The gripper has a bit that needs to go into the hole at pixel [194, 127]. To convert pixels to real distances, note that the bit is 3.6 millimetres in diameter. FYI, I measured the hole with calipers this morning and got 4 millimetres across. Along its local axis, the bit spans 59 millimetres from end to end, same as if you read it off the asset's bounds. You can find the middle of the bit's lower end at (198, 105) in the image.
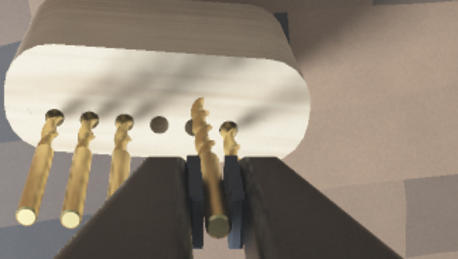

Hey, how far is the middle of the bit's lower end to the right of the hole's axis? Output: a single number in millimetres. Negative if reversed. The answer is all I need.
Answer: 1.4
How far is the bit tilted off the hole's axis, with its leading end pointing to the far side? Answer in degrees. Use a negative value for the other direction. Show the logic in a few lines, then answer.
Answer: If it were straight, the bit would be seen about 21° from end-on
It's seen about 16° from end-on
Its back end leans 21 - 16 = 5° to the near side, so its leading end points to the far side
Answer: 5
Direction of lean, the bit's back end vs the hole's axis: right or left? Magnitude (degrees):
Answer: 1° right
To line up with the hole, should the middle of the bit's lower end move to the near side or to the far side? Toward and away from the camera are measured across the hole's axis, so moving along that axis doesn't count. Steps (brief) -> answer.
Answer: Leading end at (198, 105), hole at (194, 127)
Gap along the axis ≈ 9.8 mm
Pushed straight in, it lands at (197, 88)
Its miss has a component of 38.7 px to the near side
Scale that way ≈ 4.56 px/mm
Offset = 38.7 / 4.56 = 8.5 mm
Answer: Far side
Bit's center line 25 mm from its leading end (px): (205, 146)
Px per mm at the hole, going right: 4.8
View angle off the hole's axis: 22°
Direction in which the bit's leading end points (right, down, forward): [-0.01, -0.37, 0.93]
